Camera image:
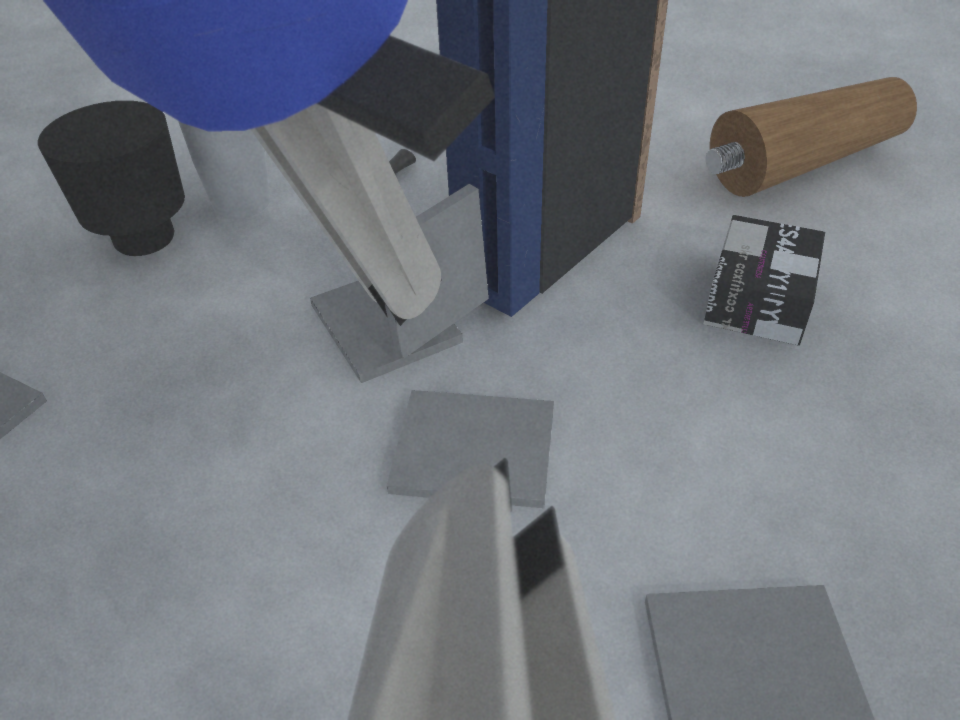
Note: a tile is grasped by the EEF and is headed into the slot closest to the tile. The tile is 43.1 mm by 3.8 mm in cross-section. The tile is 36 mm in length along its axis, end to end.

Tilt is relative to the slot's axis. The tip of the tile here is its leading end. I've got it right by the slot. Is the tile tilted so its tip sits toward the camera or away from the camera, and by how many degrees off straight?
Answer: Tip toward the camera, 8°
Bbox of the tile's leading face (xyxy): [469, 183, 489, 298]
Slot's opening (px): (489, 235)
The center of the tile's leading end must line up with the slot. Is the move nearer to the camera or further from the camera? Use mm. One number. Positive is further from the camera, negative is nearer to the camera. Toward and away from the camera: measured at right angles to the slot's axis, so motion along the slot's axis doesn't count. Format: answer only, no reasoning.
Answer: 0.5
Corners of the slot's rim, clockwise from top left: (481, 170), (494, 176), (496, 294), (484, 288)
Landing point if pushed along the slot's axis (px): (490, 236)
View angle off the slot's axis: 52°
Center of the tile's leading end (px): (479, 244)
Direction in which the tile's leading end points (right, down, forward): [0.73, -0.54, 0.42]
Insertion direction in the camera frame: [0.64, -0.55, 0.53]
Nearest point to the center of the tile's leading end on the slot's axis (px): (478, 244)
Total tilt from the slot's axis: 8°
